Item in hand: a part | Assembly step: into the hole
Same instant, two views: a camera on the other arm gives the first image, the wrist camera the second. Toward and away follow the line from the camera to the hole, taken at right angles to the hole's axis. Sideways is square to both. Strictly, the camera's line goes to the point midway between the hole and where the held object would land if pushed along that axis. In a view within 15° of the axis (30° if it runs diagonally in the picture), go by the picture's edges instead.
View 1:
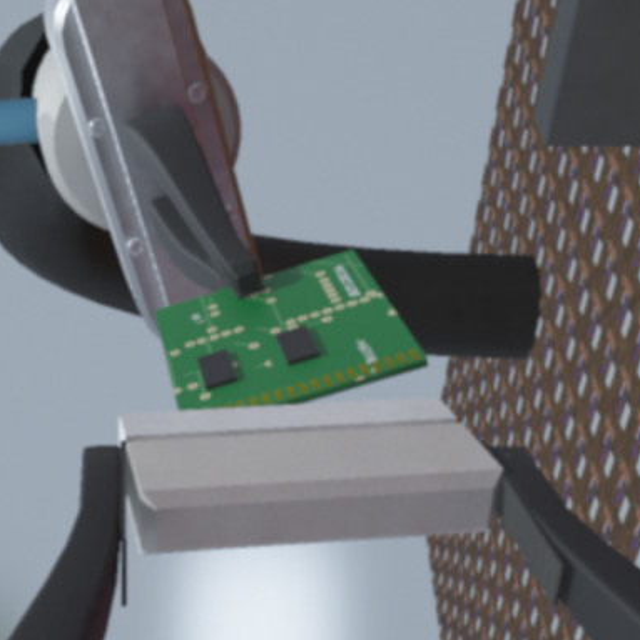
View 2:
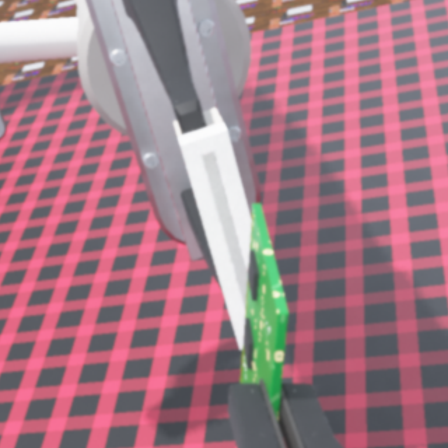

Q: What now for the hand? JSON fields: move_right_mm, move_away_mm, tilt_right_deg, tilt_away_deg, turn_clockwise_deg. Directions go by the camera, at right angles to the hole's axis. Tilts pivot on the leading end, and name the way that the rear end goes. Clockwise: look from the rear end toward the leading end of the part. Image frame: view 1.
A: {"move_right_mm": -6.1, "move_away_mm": -3.7, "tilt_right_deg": -5, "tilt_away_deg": 2, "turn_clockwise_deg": -17}
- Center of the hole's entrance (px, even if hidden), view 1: (279, 434)
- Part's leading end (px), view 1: (305, 399)
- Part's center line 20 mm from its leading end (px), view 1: (280, 343)
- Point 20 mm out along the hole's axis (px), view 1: (248, 379)
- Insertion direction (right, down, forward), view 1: [0.13, 0.45, -0.89]
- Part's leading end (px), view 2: (249, 296)
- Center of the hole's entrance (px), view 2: (233, 245)
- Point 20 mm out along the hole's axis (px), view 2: (246, 280)
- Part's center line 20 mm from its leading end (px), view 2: (258, 344)
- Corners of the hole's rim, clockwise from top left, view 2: (202, 156), (214, 151), (263, 328), (251, 331)
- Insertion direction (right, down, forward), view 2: [0.00, -0.45, 0.89]
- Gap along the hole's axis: 11.5 mm
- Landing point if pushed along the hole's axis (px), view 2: (242, 276)
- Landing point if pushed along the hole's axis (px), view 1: (326, 431)
